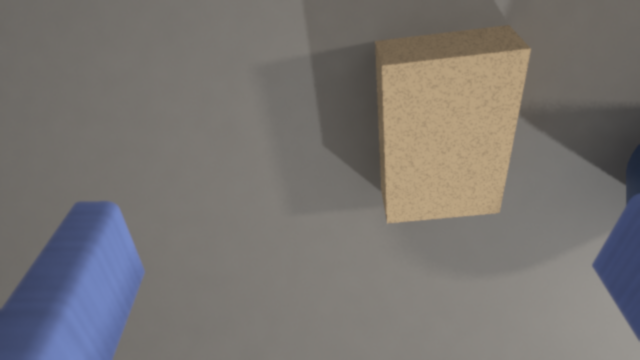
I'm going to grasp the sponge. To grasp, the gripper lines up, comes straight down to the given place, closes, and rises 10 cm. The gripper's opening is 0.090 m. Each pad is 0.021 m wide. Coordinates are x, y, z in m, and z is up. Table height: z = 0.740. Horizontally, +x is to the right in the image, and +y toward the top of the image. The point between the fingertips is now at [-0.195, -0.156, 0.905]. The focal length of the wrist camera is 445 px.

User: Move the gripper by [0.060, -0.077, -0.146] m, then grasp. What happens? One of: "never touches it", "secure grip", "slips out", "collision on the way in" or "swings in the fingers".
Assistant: secure grip
